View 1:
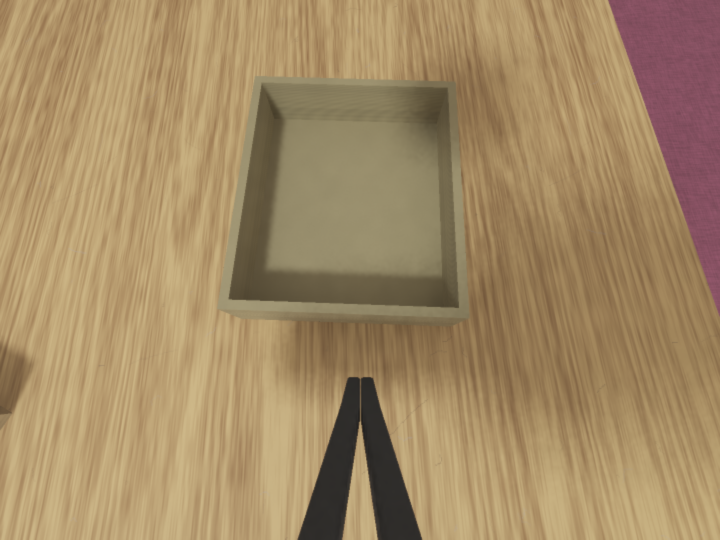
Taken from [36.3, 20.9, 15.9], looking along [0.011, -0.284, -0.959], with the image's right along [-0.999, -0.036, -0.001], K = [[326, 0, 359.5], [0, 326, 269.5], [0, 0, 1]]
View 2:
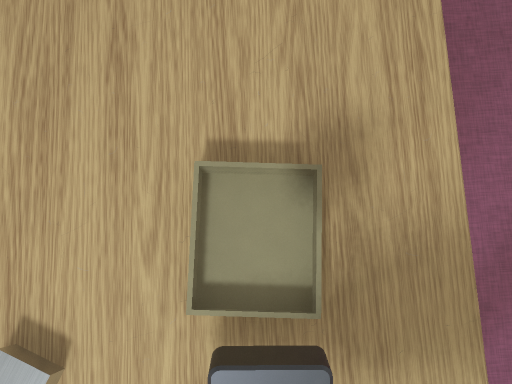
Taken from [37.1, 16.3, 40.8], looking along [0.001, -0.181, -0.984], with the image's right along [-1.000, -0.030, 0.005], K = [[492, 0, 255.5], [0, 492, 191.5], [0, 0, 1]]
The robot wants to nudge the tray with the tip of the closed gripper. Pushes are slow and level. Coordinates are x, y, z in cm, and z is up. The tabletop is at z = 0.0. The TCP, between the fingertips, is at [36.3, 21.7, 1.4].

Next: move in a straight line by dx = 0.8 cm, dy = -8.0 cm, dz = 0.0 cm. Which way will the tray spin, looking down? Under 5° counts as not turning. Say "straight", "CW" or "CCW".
straight
